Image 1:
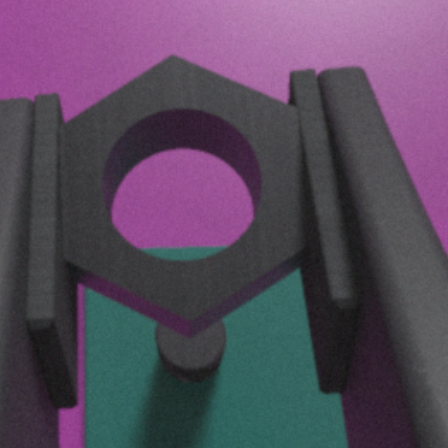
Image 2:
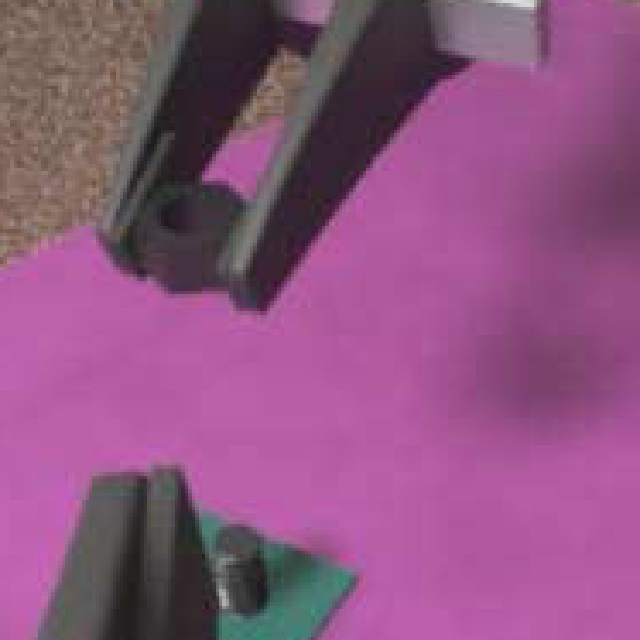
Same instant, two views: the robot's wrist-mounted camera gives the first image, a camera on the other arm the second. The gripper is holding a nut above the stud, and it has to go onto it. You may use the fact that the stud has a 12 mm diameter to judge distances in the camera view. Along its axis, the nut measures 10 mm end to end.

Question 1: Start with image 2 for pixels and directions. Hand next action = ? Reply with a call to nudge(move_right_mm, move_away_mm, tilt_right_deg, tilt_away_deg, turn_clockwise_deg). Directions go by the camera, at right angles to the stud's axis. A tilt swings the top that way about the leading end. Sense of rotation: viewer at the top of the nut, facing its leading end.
nudge(-0.2, 0.0, 0, 0, 0)
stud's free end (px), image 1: [190, 334]
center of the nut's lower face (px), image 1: [182, 216]
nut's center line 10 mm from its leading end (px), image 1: [181, 183]
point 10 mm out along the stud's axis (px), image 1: [189, 325]
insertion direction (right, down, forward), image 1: [0.13, 0.24, 0.96]
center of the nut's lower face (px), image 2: [199, 262]
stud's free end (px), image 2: [236, 541]
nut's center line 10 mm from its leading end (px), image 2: [192, 214]
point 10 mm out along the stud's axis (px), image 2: [232, 511]
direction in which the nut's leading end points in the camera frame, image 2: [0.06, 0.62, 0.78]
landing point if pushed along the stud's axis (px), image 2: [237, 540]
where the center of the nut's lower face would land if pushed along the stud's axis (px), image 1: [189, 335]
